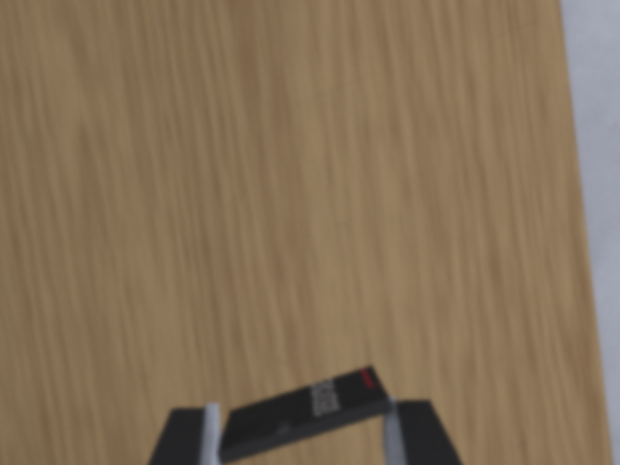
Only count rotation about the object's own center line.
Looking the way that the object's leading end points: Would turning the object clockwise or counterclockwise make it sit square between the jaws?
Clockwise
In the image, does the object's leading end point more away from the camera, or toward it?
Away
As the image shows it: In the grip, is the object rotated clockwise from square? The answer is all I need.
No
